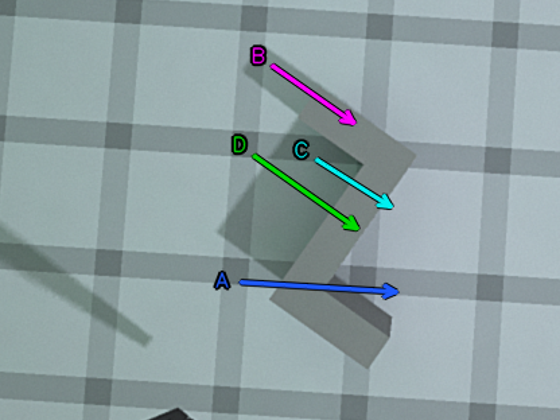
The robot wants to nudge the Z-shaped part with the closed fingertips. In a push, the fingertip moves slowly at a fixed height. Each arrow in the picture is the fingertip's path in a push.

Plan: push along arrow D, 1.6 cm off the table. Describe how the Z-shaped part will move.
It slides along with almost no turn.
